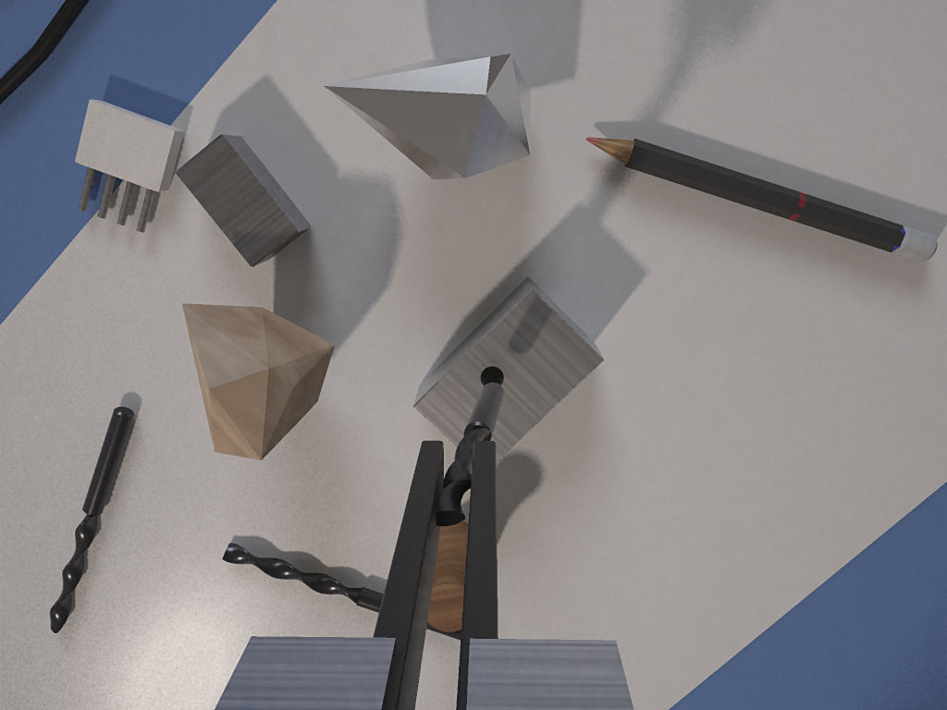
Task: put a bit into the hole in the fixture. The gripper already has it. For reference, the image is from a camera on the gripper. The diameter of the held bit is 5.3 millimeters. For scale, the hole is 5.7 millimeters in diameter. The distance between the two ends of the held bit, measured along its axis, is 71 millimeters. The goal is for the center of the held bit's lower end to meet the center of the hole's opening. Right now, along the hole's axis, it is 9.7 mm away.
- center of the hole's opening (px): (492, 377)
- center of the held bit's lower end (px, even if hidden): (493, 393)
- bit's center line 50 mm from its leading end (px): (464, 468)
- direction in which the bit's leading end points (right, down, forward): [0.12, -0.21, 0.97]
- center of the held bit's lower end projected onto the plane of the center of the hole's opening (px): (493, 381)
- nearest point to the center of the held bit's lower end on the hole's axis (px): (492, 388)

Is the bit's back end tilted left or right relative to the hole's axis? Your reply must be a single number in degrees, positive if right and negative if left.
-5.5

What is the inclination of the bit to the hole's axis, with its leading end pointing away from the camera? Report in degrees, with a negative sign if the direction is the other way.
1.4

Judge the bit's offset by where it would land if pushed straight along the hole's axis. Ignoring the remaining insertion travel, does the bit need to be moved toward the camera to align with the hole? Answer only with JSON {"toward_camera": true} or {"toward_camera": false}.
{"toward_camera": true}

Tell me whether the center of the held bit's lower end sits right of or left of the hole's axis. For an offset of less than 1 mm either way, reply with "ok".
ok

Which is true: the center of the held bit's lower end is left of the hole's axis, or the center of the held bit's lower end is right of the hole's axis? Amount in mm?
right, 0.2 mm
